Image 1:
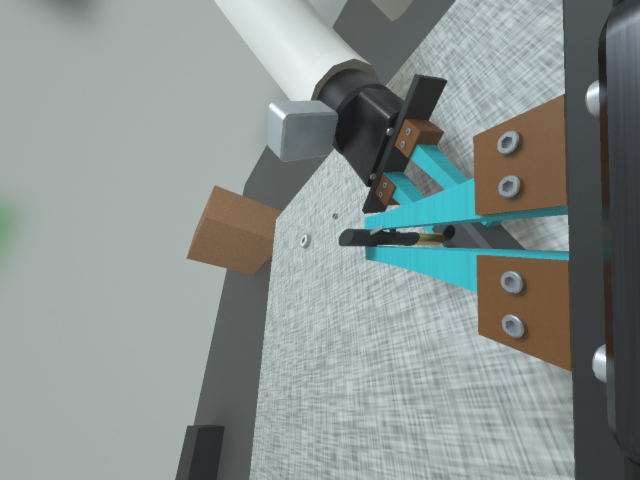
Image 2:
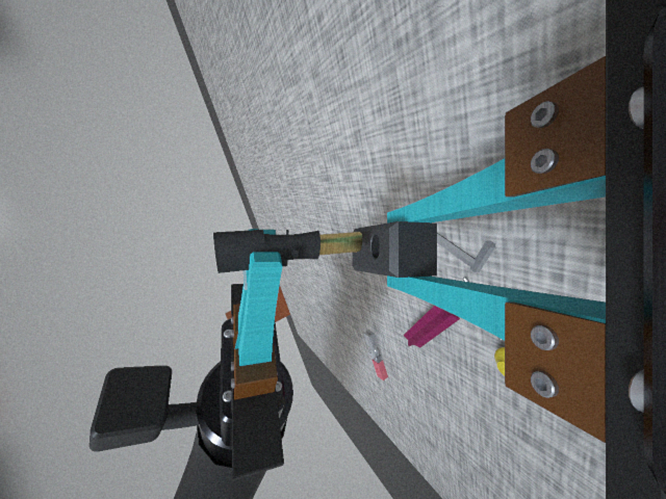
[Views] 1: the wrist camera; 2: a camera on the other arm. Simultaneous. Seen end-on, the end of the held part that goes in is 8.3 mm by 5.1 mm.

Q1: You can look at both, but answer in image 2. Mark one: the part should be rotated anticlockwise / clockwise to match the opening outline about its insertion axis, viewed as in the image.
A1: anticlockwise

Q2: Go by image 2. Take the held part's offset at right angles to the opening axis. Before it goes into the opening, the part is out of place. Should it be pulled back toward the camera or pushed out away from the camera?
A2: Pulled back

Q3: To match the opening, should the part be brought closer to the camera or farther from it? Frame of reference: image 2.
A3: Closer

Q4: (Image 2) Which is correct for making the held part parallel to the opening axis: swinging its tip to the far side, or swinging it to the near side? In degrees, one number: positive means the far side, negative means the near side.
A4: +1.1

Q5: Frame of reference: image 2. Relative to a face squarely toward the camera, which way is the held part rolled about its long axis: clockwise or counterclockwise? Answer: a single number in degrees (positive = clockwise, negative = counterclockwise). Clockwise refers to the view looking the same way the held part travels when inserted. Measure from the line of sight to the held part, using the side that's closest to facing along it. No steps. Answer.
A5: +28.6

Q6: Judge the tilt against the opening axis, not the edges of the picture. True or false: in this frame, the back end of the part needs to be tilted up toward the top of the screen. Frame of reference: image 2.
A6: True

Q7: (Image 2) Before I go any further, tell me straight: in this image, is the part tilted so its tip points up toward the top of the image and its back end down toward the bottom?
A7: Yes

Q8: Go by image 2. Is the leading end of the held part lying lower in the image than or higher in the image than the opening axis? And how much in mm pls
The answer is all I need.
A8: Higher, 2 mm
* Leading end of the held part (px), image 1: [439, 239]
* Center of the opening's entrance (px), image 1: [448, 233]
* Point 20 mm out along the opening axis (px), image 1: [414, 234]
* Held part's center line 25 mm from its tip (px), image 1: [398, 238]
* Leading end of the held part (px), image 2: [359, 241]
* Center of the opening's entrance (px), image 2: [374, 246]
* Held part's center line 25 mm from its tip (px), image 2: [298, 246]
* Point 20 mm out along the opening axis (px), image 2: [328, 246]
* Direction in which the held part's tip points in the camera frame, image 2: [0.93, -0.08, 0.35]
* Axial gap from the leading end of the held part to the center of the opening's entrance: 6 mm
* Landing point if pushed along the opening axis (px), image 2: [372, 241]
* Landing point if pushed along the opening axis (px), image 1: [448, 239]
